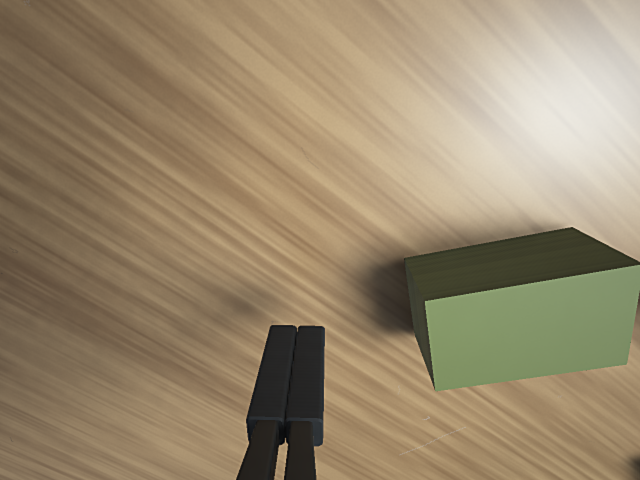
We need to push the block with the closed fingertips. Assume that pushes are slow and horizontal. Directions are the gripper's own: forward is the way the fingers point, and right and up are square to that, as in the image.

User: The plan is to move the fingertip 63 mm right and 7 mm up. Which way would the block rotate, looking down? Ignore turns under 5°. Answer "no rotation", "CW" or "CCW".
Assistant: no rotation

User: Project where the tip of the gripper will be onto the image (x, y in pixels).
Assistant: [467, 325]

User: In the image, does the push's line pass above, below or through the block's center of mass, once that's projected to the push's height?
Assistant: Through it

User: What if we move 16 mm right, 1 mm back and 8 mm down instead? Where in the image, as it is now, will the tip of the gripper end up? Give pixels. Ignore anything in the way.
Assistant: [339, 356]

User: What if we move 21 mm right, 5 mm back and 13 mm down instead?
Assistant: [351, 372]

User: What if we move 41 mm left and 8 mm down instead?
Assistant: [193, 350]
